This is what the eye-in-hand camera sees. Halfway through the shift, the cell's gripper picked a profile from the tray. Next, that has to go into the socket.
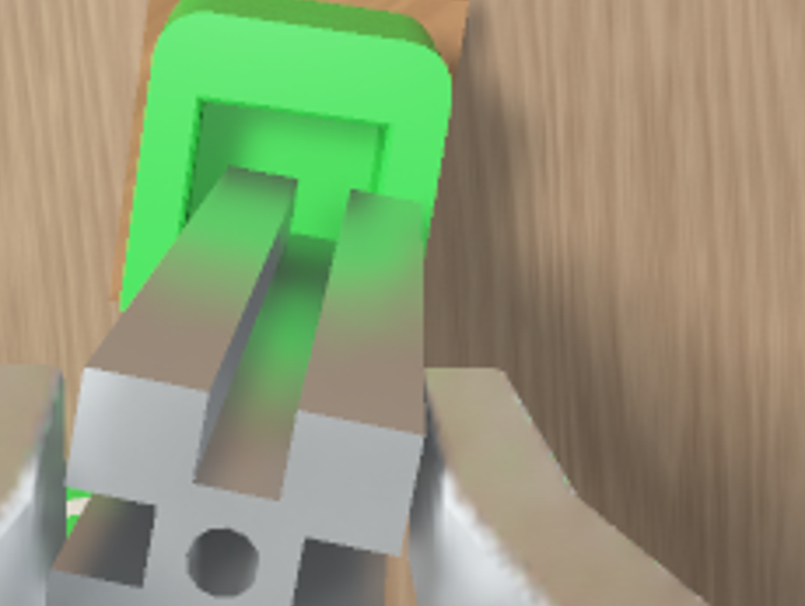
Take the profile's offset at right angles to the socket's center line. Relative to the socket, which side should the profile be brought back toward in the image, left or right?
Left
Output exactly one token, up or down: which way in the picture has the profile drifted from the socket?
down
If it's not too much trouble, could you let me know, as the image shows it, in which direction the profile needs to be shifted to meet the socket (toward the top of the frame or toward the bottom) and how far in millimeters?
Toward the top of the frame, 5.7 mm
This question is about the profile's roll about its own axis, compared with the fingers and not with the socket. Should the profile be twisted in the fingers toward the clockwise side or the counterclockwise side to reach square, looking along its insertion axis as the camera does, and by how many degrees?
the counterclockwise side, 9.8 degrees
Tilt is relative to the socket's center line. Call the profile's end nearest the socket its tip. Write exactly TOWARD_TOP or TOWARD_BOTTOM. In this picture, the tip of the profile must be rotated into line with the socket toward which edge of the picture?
TOWARD_TOP
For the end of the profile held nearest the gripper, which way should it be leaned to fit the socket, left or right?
right
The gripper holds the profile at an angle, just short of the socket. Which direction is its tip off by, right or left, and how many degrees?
Right, 3.9 degrees
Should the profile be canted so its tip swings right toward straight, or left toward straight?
Left
